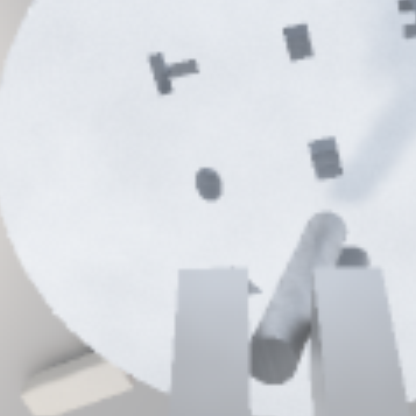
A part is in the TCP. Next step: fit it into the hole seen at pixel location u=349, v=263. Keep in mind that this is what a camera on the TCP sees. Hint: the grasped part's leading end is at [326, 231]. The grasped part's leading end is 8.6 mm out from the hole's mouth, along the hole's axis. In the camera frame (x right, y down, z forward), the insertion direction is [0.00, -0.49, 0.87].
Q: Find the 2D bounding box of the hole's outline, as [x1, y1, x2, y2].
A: [329, 246, 369, 280]
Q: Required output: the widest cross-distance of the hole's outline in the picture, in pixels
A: 41
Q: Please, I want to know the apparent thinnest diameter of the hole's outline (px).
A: 34
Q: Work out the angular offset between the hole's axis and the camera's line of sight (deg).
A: 33
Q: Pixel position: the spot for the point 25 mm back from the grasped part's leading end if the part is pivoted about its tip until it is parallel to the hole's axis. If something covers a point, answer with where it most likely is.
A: [337, 301]
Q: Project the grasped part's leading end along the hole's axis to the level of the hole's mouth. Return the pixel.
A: [323, 209]
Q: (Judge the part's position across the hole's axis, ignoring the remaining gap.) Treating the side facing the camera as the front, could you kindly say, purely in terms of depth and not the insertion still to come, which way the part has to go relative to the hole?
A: Toward the back
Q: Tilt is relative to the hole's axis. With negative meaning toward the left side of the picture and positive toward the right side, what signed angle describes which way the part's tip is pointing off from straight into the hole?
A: +11°
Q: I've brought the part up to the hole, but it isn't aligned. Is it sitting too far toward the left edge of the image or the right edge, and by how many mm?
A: The left edge, 3.7 mm
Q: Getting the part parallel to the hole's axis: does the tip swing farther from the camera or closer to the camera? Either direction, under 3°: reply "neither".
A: closer
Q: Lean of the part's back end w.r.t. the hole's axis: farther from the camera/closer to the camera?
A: closer
